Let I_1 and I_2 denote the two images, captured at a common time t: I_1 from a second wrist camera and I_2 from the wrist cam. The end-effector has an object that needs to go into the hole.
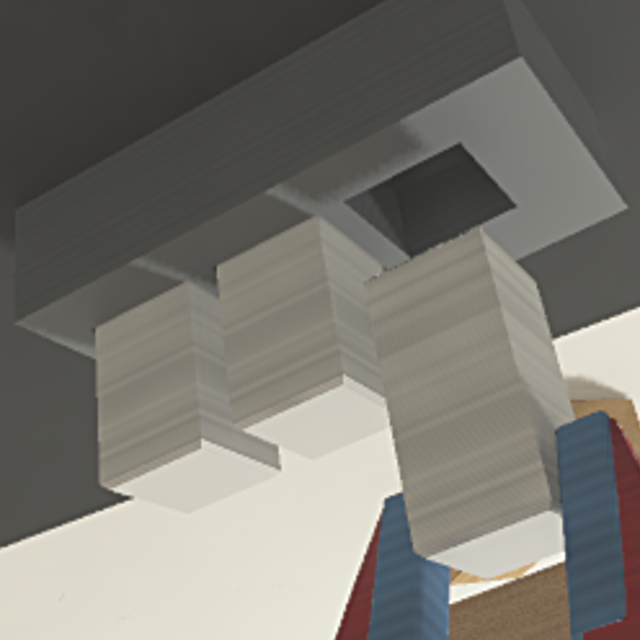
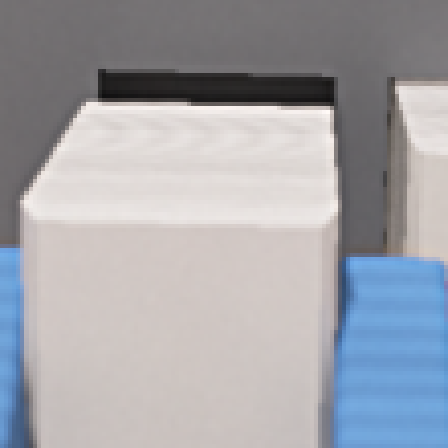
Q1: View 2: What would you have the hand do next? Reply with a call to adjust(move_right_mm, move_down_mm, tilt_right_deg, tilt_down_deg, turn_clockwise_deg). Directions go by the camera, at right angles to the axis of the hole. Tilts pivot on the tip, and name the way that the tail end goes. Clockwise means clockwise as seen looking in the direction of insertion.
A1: adjust(0.0, 0.1, 0, 0, 0)
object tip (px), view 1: (451, 277)
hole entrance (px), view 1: (433, 204)
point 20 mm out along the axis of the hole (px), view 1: (459, 311)
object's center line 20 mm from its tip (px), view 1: (479, 395)
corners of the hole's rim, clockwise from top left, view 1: (342, 201), (459, 142), (517, 206), (410, 258)
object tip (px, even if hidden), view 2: (208, 222)
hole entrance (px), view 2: (215, 191)
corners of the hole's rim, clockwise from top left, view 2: (96, 70), (336, 76), (330, 308), (97, 303)
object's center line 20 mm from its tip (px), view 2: (196, 279)
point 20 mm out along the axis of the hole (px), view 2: (205, 240)
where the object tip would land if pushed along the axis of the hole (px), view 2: (215, 190)
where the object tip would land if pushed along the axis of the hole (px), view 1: (433, 204)
